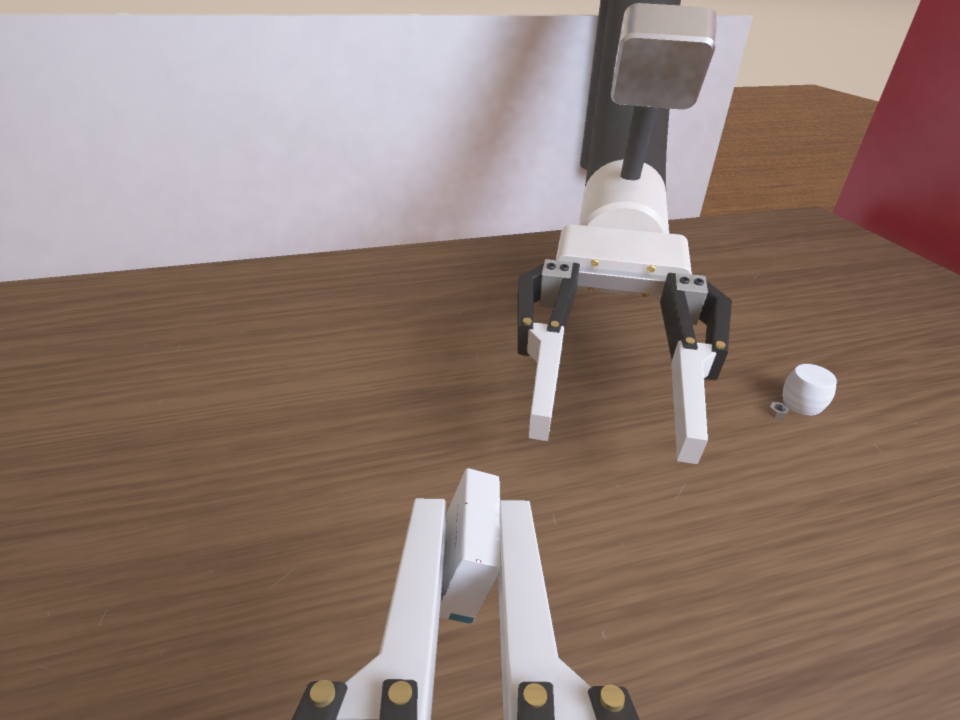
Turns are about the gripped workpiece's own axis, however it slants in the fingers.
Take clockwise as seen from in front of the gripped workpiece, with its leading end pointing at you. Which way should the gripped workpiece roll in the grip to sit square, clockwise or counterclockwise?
Clockwise
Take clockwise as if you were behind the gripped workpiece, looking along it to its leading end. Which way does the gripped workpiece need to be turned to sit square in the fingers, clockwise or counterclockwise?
Counterclockwise
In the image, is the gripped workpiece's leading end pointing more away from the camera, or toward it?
Away
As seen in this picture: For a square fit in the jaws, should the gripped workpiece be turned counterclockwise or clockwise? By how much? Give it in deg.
Counterclockwise, 17°
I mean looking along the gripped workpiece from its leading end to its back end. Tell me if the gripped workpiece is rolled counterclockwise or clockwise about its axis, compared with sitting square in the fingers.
Counterclockwise
